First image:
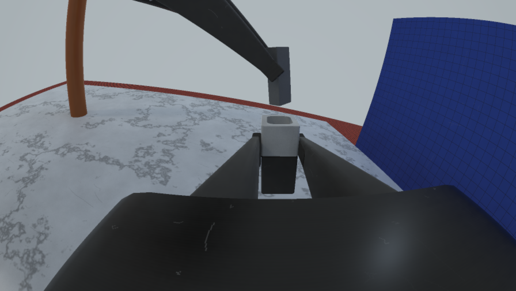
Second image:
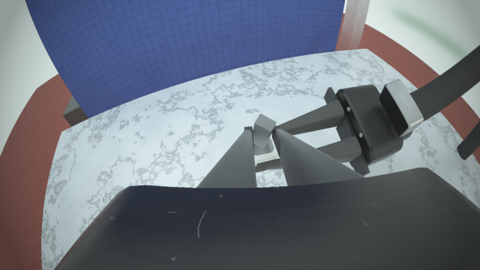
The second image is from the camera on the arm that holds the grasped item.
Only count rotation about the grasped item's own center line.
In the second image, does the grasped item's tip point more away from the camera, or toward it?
Away
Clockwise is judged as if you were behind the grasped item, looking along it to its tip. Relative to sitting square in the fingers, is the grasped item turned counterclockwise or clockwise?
Clockwise
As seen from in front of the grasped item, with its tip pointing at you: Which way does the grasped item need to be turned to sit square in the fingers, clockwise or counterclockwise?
Clockwise
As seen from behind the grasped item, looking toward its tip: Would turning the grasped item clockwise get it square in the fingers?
No
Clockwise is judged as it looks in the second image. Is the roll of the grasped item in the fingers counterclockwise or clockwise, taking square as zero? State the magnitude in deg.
31.6 deg clockwise
